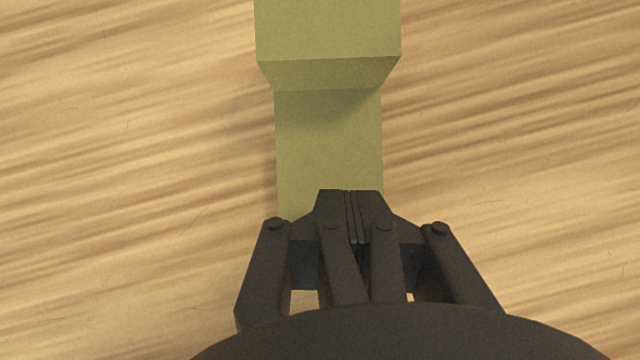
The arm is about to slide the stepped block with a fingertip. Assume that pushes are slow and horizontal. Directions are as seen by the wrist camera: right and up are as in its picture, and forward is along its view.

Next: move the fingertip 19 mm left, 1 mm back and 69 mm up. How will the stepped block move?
It slides along with almost no turn.

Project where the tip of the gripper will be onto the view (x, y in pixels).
(294, 22)
